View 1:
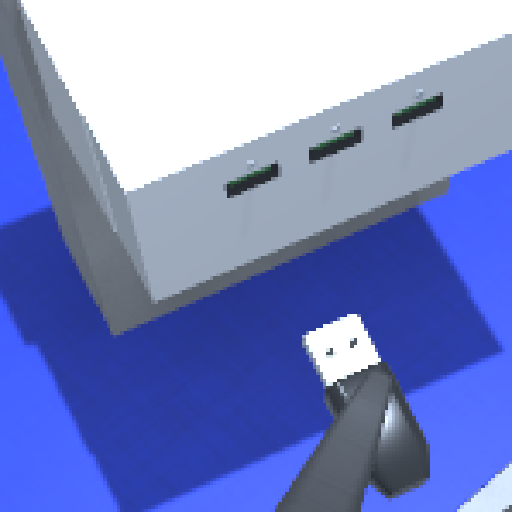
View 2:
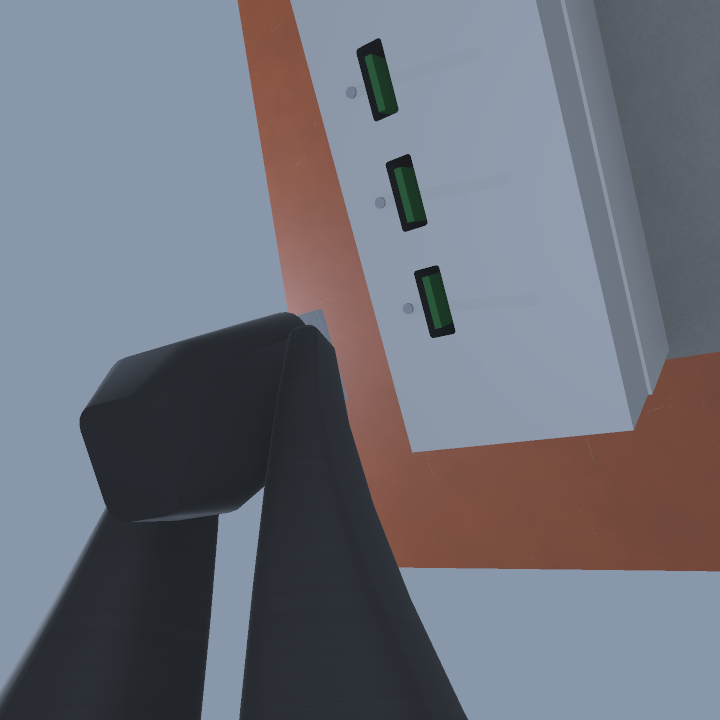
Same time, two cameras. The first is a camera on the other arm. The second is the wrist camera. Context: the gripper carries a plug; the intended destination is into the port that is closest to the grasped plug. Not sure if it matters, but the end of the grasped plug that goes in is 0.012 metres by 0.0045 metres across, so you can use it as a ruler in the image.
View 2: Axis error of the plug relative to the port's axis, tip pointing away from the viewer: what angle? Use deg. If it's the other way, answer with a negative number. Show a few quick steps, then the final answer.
If it were straight, the plug would be seen about 36° from end-on
It's seen about 24° from end-on
Its rear end leans 36 - 24 = 12° toward the viewer, so its tip points away from the viewer
Final answer: +12
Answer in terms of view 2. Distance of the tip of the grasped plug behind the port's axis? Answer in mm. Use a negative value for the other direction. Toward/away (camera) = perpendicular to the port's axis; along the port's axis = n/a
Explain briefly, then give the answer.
View 2: tip at (319, 358), port at (434, 302)
View 1: tip at (329, 327), port at (252, 180)
Let g be the gap along the axis, d the offset away from view 2's camera, and s the offset downward in view 2
s ≈ 1.3 mm
In view 2 it looks 15.9 mm out along the axis: 0.42 g + 0.91 d - 0.01 s = 15.9
In view 1 it looks 32.5 mm out along the axis: 0.82 g - 0.57 d - 0.06 s = 32.5
Solving: g = 39.3 mm, d = -0.6 mm
Final answer: -0.6
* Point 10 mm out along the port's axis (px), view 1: (272, 215)
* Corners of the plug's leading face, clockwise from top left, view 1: (303, 335), (356, 311), (354, 319), (302, 342)
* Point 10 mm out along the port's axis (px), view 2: (410, 311)
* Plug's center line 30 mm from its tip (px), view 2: (186, 429)
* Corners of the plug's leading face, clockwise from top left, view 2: (290, 316), (322, 308), (348, 400), (316, 406)
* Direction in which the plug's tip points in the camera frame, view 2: [0.30, -0.20, 0.93]
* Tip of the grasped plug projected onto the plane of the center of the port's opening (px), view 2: (440, 307)
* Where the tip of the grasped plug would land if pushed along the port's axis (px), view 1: (248, 184)
